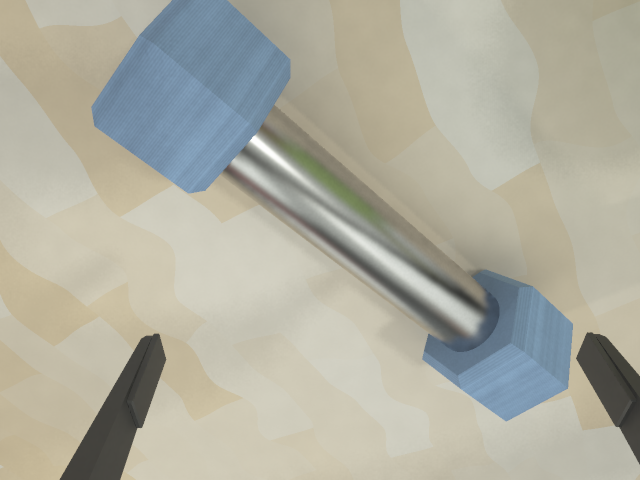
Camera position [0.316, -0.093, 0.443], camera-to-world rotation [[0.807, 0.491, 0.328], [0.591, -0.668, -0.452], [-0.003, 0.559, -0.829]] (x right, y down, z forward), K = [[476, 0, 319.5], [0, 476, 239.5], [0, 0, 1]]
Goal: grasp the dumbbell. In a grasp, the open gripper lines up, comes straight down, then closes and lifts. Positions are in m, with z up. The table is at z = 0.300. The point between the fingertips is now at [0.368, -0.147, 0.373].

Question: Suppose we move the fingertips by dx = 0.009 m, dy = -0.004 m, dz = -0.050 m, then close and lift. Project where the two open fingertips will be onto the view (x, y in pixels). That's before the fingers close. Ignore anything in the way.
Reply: [229, 246] and [514, 245]

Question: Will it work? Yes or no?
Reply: No

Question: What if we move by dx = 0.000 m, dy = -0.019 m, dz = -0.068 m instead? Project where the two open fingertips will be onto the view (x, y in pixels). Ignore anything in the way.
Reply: [193, 231] and [445, 229]

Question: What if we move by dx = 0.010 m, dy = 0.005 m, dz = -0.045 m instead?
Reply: [245, 234] and [547, 233]

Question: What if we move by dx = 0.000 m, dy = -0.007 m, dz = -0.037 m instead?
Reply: [189, 261] and [501, 260]

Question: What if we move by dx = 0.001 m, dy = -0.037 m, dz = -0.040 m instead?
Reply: [149, 320] and [427, 319]

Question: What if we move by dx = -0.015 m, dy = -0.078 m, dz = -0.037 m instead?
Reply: [51, 378] and [309, 377]

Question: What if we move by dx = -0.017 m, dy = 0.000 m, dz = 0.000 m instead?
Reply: [84, 310] and [526, 308]
